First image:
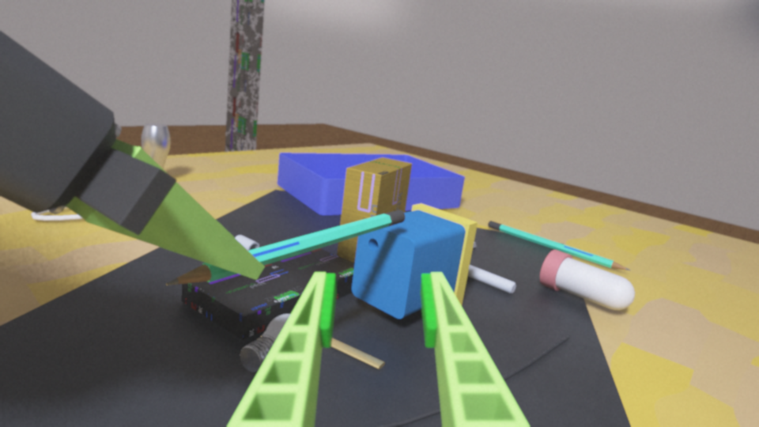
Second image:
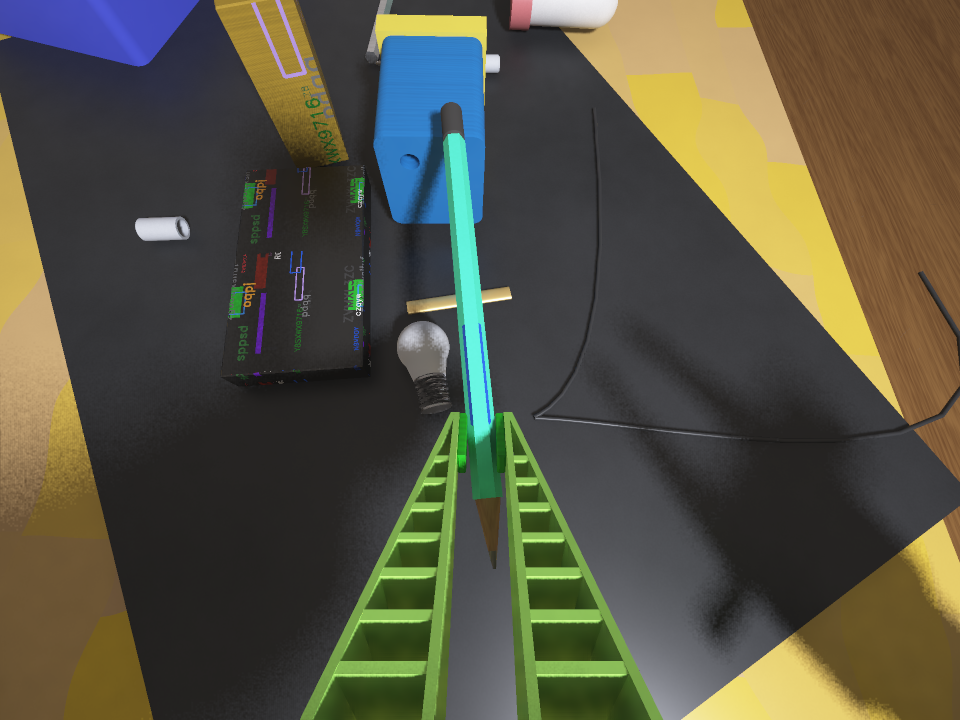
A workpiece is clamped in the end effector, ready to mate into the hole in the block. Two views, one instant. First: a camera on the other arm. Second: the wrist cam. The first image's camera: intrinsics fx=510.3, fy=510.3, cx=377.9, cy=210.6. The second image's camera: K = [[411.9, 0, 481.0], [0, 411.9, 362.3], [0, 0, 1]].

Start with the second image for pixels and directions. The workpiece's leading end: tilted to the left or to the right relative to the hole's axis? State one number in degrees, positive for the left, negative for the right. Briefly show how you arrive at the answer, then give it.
Leading end at (450, 109)
50 mm back along its center line: (462, 227)
If it were straight, that would be at (450, 228)
The difference has a component of 12.0 px to the right
At about 3.19 px/mm, that's 12.0 / 3.19 = 3.8 mm
Its back end leans asin(3.8 / 50) = 4° that way, so its leading end points to the left
So: 4

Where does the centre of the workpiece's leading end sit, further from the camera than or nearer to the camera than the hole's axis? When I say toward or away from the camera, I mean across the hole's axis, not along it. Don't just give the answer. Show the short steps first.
The second image: leading end at (450, 109), hole at (409, 161)
The first image: leading end at (400, 216), hole at (373, 244)
Let g be the gap along the axis, d the offset away from the second image's camera, and s the offset to the right in the second image
s ≈ 14.8 mm
In the second image it looks -18.4 mm out along the axis: 0.71 g + 0.7 d - 0.04 s = -18.4
In the first image it looks -11.7 mm across the axis (down is positive): 0.8 d + 0.6 s = -11.7
Solving: g = 0.3 mm, d = -25.7 mm
So: Nearer

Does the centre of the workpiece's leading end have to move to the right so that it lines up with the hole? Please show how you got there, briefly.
Leading end at (450, 109), hole at (409, 161)
Gap along the axis ≈ 0.4 mm
Pushed straight in, it lands at (450, 109)
Its miss has a component of 39.5 px to the right
Scale that way ≈ 2.66 px/mm
Offset = 39.5 / 2.66 = 14.8 mm
So: No
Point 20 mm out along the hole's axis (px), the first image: (350, 251)
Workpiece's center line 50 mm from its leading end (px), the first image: (345, 232)
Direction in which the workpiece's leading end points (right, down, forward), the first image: [0.59, -0.15, 0.79]
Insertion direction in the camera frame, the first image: [0.65, -0.13, 0.75]
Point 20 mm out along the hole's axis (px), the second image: (407, 202)
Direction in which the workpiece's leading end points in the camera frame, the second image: [-0.09, -0.94, 0.33]
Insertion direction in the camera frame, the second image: [-0.02, -0.94, 0.33]
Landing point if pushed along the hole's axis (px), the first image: (401, 216)

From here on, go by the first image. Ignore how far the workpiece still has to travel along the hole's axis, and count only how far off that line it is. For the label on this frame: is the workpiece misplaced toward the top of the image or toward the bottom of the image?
Top

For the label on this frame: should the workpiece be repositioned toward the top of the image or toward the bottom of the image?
Bottom
